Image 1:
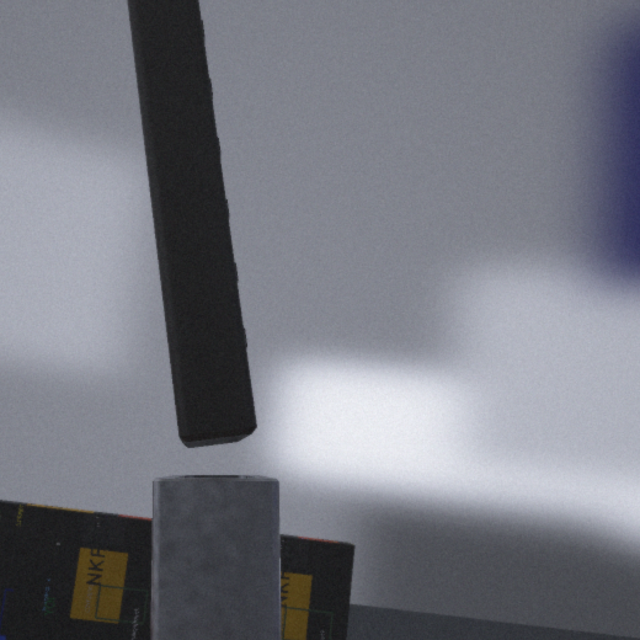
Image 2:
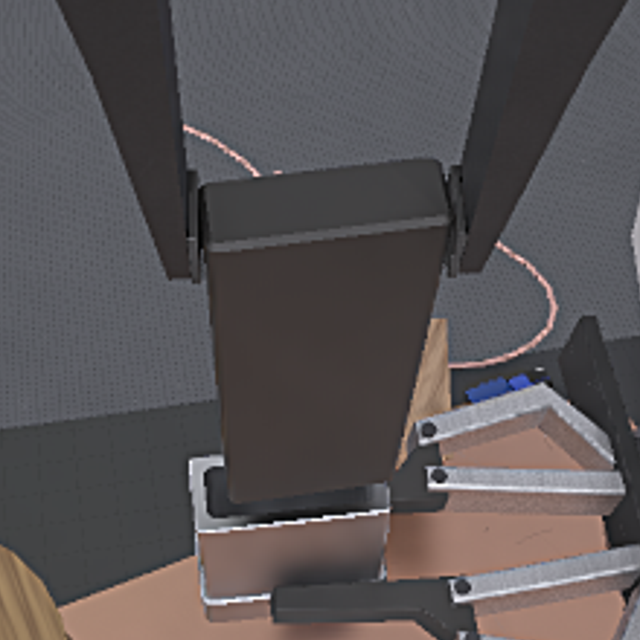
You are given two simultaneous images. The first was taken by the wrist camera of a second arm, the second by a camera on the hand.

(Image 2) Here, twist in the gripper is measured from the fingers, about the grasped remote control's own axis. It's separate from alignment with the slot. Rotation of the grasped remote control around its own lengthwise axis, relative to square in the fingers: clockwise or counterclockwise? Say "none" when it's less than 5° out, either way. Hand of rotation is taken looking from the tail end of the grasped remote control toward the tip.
Counterclockwise

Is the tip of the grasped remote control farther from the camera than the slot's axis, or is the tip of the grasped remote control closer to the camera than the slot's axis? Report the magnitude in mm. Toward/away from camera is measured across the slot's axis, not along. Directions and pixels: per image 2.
Farther, 0.5 mm

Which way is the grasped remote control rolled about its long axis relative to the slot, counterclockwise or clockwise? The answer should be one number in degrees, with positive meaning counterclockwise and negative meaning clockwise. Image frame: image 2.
+2

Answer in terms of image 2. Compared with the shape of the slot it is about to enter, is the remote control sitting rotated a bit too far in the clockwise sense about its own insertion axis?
No

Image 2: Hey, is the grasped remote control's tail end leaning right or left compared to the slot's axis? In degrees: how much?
Right, 1°

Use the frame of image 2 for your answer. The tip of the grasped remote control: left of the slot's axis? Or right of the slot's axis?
Right

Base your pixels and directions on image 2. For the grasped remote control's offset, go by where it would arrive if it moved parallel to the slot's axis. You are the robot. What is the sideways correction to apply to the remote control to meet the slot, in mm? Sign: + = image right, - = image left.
-4.7 mm

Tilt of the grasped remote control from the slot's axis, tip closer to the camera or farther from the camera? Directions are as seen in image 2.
Farther
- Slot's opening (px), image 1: (216, 476)
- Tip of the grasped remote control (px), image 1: (215, 442)
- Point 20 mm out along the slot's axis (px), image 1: (216, 375)
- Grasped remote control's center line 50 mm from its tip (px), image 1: (184, 193)
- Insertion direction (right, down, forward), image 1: [0.00, 0.99, -0.15]
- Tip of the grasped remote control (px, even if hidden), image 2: (308, 469)
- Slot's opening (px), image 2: (288, 484)
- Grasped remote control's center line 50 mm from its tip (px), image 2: (314, 375)
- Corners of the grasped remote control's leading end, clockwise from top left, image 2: (227, 458), (381, 437), (390, 479), (233, 501)
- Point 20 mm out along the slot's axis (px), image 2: (287, 442)
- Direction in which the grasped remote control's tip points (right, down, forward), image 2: [-0.02, 0.50, 0.87]
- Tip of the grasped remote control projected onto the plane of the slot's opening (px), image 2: (308, 482)
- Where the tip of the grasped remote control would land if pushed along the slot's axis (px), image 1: (215, 476)

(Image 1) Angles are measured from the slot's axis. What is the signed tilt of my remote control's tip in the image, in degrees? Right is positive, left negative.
7°

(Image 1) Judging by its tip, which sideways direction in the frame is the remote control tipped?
Right
